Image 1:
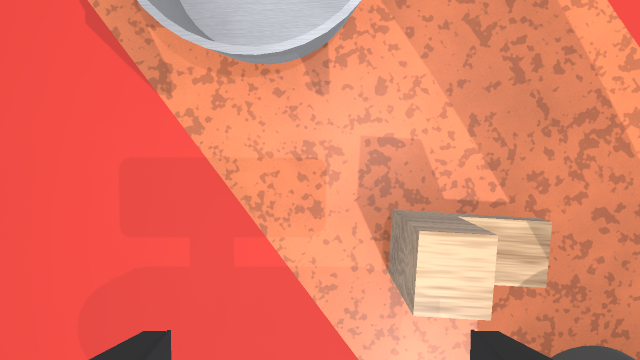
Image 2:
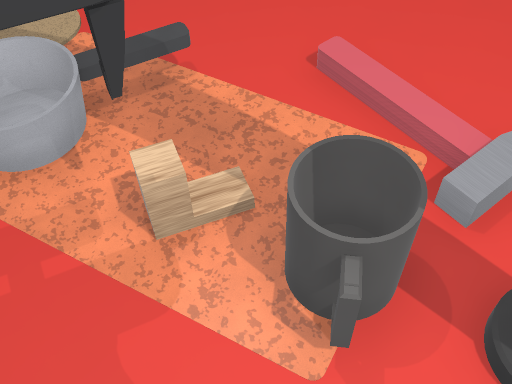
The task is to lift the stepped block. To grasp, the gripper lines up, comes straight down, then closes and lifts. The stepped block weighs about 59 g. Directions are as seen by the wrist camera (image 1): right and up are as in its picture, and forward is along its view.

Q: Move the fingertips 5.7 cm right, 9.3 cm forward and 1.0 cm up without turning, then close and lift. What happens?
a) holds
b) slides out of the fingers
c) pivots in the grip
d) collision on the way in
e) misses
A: a
